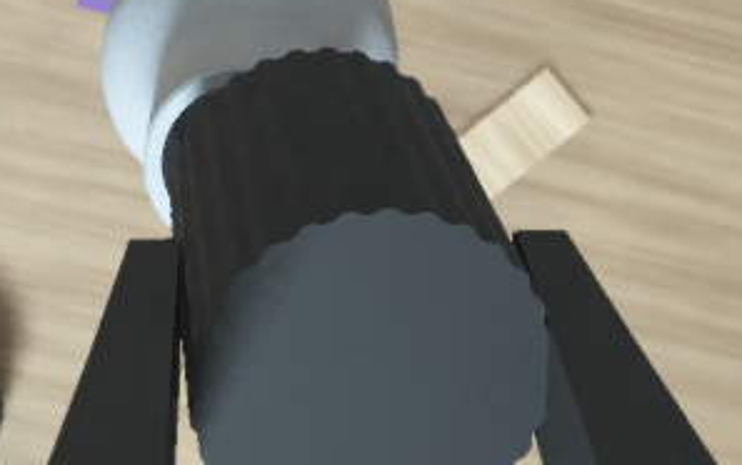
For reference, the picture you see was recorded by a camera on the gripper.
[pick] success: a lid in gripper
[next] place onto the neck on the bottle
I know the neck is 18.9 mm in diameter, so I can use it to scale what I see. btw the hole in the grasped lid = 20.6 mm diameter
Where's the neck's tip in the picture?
(246, 163)
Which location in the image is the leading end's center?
(316, 186)
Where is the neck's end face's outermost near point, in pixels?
(244, 65)
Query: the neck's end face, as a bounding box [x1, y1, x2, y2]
[143, 66, 348, 259]
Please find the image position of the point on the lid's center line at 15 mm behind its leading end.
(342, 273)
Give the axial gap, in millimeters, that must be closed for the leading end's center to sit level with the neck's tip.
5 mm
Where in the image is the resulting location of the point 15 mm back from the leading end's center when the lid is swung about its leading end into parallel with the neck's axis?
(321, 270)
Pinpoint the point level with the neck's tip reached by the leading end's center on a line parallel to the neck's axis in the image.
(315, 164)
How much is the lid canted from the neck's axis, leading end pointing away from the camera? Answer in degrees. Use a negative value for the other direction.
-1
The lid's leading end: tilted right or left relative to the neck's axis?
left
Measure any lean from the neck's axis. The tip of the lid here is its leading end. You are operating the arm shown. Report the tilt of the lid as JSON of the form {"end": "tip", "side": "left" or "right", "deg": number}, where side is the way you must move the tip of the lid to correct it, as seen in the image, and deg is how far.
{"end": "tip", "side": "right", "deg": 6}
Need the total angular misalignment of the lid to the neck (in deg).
6
